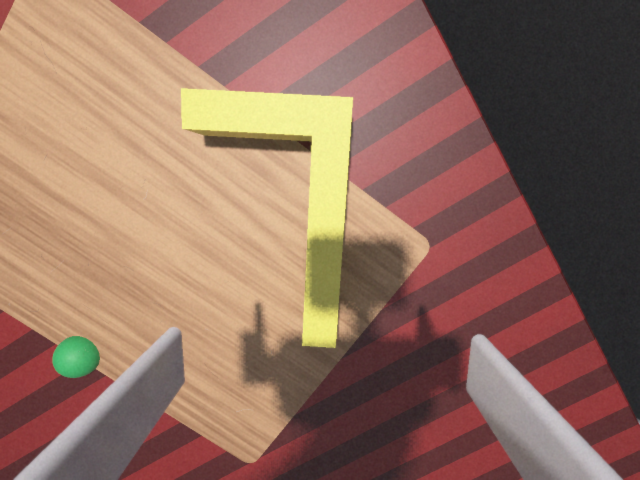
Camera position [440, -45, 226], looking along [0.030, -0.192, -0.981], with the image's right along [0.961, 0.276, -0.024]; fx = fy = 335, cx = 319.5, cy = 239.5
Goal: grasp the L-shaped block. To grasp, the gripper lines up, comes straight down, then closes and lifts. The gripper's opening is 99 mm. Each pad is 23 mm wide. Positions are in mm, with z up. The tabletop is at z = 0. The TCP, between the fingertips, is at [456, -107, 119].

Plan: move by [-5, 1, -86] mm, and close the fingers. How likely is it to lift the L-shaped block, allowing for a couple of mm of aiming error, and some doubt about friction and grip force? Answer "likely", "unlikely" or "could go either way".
could go either way
